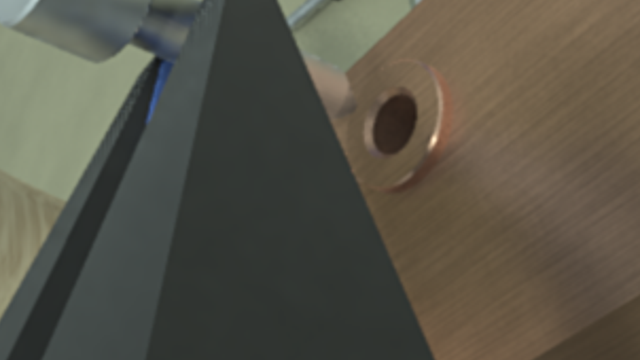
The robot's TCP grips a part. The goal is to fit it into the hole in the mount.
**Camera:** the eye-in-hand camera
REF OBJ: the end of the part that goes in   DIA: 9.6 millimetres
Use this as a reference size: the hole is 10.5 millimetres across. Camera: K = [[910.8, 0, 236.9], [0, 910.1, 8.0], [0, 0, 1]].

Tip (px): [351, 107]
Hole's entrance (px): [390, 122]
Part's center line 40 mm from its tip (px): [143, 12]
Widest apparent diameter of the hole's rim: 64 px
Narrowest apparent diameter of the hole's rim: 42 px
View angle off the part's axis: 50 degrees
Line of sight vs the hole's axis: 50 degrees
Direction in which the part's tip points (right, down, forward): [0.77, 0.38, 0.51]
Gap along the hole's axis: 8.6 mm
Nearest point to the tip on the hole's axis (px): [350, 106]
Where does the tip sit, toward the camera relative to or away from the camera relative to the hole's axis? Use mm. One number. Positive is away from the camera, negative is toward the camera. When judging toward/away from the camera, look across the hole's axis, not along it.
-0.2
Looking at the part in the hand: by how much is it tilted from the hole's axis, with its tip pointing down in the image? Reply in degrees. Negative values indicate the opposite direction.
+2
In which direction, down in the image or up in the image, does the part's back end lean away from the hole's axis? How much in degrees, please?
Up, 2 degrees
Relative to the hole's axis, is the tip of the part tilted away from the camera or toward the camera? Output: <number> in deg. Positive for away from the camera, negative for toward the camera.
+3
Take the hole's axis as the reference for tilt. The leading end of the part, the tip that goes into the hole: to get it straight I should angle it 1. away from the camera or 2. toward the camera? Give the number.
2
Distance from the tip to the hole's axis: 0.2 mm
